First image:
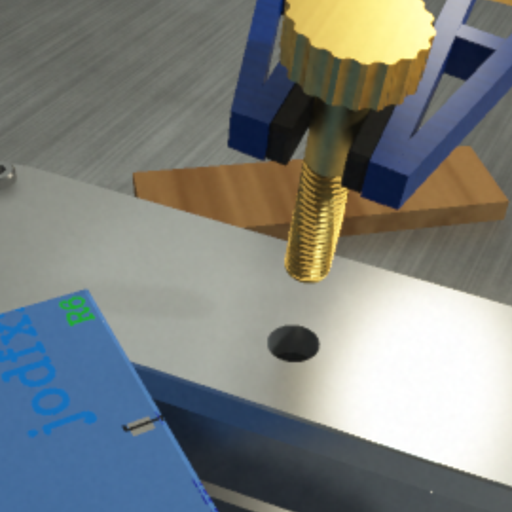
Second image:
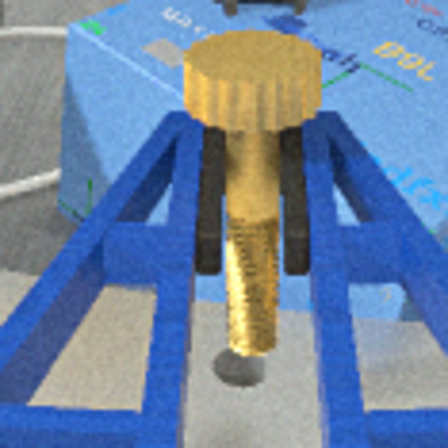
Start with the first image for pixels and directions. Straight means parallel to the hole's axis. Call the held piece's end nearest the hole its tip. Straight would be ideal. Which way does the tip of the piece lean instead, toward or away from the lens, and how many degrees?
Away from the lens, 10°

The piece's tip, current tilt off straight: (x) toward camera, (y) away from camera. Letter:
y

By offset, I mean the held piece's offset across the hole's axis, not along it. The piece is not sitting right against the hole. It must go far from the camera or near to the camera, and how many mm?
Near to the camera, by 4.4 mm.

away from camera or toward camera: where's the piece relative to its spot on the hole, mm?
away from camera, 4.4 mm

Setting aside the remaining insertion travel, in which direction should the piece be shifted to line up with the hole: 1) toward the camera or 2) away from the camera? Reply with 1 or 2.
1

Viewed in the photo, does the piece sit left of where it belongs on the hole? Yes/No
No

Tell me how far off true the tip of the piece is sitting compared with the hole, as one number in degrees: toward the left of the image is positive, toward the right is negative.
5°

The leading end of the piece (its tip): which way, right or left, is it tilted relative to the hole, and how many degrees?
Left, 5°

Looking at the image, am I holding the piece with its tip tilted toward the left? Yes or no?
Yes
